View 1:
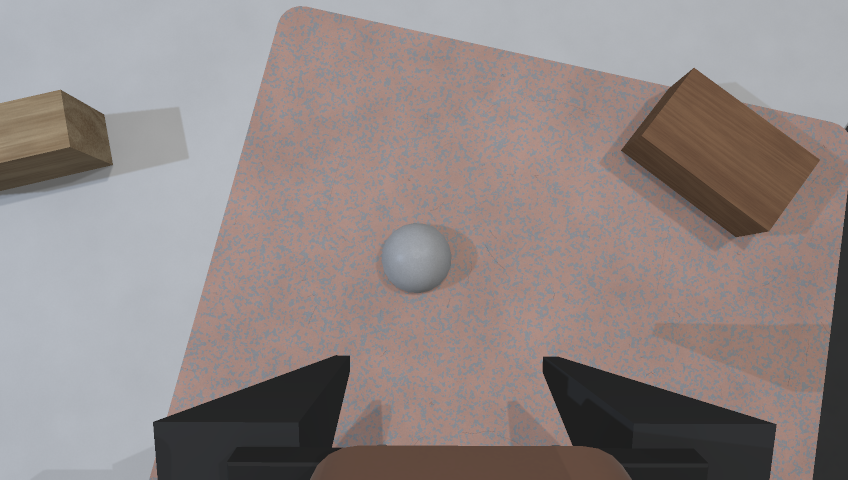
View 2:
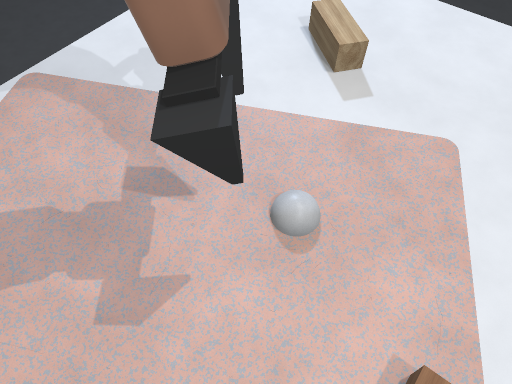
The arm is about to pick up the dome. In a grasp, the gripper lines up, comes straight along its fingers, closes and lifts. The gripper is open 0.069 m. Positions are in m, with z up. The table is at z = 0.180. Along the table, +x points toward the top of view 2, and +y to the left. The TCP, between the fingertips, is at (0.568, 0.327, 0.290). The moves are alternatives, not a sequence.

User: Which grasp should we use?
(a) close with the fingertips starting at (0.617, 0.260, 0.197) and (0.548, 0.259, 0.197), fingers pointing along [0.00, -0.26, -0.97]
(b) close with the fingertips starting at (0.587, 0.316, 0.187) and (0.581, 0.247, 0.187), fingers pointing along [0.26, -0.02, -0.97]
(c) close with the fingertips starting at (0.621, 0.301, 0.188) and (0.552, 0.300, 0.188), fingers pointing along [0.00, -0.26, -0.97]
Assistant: (b)
